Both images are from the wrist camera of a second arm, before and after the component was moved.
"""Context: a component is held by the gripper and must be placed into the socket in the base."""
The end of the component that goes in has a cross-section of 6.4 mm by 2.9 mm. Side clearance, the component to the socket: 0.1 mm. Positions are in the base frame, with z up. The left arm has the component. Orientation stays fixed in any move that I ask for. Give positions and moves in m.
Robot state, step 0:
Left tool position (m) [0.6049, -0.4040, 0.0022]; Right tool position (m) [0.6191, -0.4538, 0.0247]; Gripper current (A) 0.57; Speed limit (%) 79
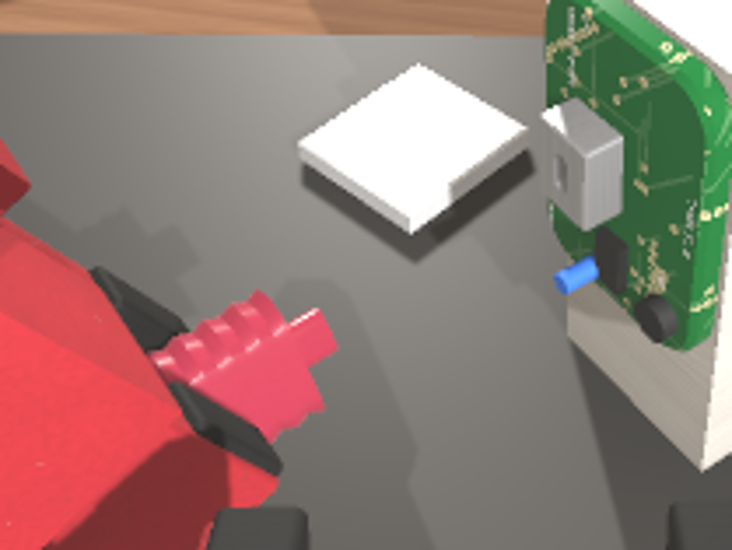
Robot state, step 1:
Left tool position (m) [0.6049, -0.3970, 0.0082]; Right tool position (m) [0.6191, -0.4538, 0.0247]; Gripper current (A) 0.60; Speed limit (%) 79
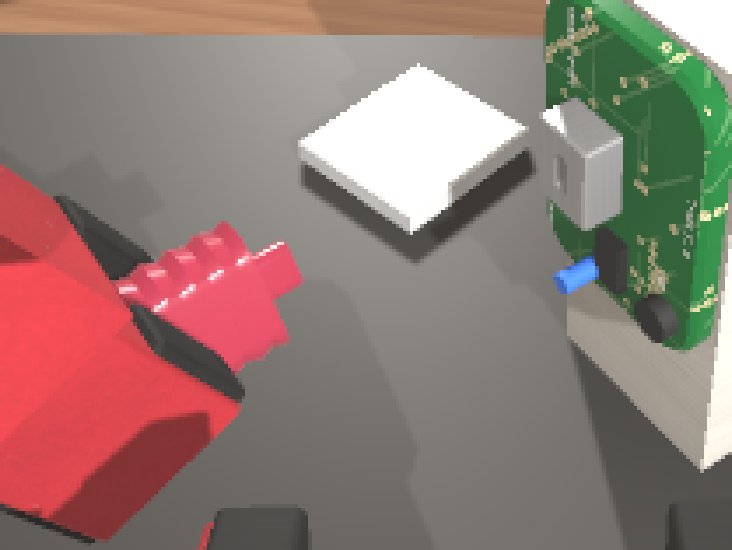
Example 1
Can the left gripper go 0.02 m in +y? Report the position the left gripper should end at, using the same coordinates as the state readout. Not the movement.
[0.6049, -0.3770, 0.0082]
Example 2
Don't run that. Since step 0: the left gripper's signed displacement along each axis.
[0.0000, 0.0070, 0.0060]
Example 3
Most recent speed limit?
79%
